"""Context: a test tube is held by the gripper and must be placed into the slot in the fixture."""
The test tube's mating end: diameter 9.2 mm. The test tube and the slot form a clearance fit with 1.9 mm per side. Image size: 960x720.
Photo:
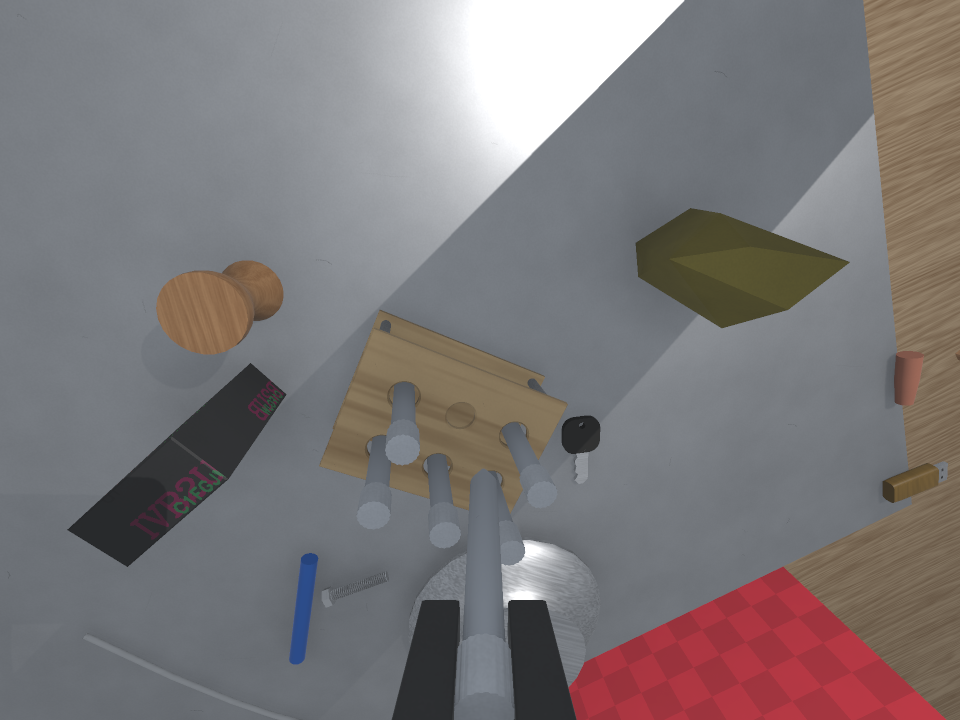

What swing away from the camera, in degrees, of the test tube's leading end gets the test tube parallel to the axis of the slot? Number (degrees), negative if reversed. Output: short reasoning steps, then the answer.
If it were straight, the test tube would be seen about 33° from end-on
It's seen about 31° from end-on
Its rear end leans 33 - 31 = 2° closer to the camera, so its leading end points farther from the camera
Answer: -2

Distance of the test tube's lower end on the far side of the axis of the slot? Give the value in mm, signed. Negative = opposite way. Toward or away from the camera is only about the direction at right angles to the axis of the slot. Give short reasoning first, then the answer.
Leading end at (483, 471), slot at (461, 416)
Gap along the axis ≈ 42.4 mm
Pushed straight in, it lands at (468, 421)
Its miss has a component of 6.4 px farther from the camera
Scale that way ≈ 2.01 px/mm
Offset = 6.4 / 2.01 = 3.2 mm
Answer: 3.2

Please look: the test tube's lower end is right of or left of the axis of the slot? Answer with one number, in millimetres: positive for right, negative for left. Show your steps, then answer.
Leading end at (483, 471), slot at (461, 416)
Gap along the axis ≈ 42.4 mm
Pushed straight in, it lands at (468, 421)
Its miss has a component of 6.5 px right
Scale that way ≈ 2.23 px/mm
Offset = 6.5 / 2.23 = 2.9 mm
Answer: 2.9

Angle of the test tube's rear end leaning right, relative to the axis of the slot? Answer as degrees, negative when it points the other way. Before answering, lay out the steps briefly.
Leading end at (483, 471)
50 mm back along its center line: (483, 573)
If it were straight, that would be at (513, 574)
The difference has a component of 28.5 px left
At about 3.91 px/mm, that's 28.5 / 3.91 = 7.3 mm
Its rear end leans asin(7.3 / 50) = 8° that way, so its leading end points right
Answer: -8

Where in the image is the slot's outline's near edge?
(457, 404)
